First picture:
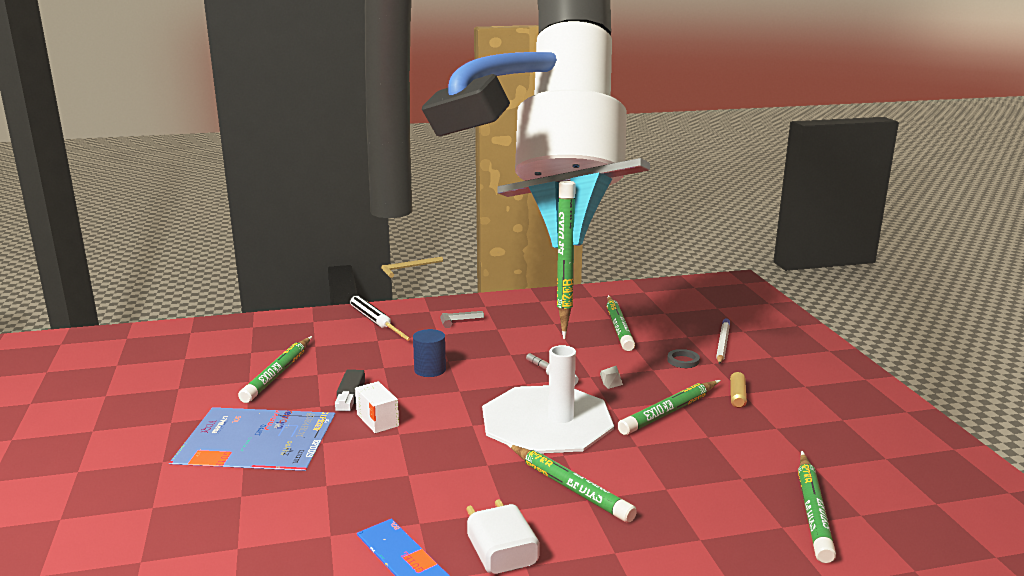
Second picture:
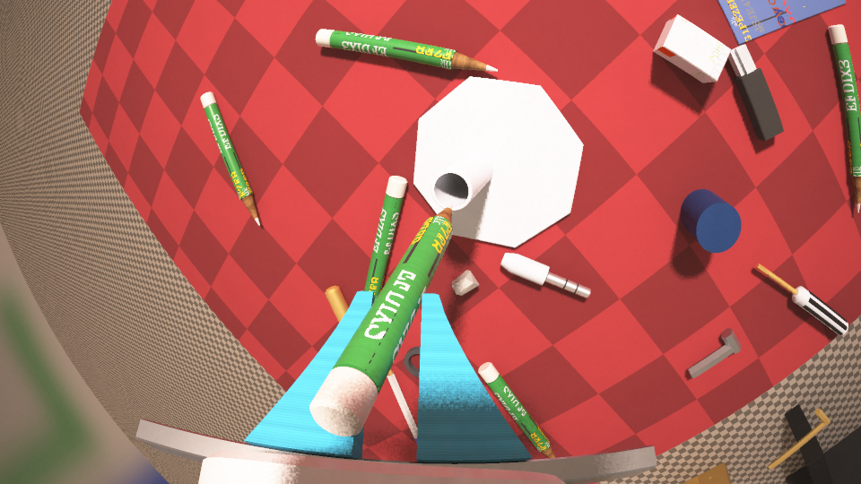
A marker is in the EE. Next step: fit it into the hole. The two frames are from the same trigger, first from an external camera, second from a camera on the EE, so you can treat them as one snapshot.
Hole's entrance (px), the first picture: (562, 350)
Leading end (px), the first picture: (564, 338)
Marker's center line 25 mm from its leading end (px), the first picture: (564, 306)
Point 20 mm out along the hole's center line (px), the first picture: (563, 326)
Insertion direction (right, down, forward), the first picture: [0.00, 0.92, 0.39]
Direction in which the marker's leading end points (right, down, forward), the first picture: [0.00, 0.97, 0.26]
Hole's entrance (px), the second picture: (451, 190)
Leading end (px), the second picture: (450, 205)
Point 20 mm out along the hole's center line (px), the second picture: (438, 201)
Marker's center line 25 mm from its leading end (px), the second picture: (437, 229)
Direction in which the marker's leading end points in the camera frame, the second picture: [0.25, -0.44, 0.86]
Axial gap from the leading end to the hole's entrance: 7.3 mm
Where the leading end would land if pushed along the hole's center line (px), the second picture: (455, 201)
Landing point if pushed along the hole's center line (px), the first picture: (564, 347)

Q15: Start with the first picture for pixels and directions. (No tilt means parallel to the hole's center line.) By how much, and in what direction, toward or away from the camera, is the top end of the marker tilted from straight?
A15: 7° away from the camera

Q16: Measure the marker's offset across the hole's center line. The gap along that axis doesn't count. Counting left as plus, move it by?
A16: 0.9 mm

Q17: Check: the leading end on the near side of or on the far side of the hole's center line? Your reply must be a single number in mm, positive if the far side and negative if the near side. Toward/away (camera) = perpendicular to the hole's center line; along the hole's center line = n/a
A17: 5.4

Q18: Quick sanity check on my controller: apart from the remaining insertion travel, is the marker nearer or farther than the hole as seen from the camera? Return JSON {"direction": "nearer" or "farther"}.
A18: {"direction": "farther"}

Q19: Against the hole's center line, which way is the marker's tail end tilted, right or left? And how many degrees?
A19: 0°

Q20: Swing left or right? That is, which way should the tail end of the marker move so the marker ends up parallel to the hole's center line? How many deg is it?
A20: 0°

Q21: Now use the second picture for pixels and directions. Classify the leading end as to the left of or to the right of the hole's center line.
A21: Right

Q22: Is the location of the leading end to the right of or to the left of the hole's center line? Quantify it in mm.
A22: 2.0 mm right
